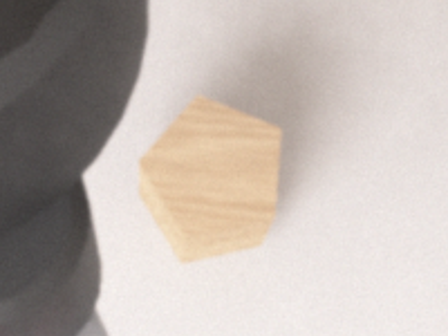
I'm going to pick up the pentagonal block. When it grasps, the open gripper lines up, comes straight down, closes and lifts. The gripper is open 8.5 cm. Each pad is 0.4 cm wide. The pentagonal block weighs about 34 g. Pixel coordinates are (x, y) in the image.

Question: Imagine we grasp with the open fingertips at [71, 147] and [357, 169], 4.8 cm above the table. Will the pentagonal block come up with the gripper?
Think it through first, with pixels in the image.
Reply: Way in: clear.
Between the pads: nothing. They close 0.3 cm short of it.
Answer: No.
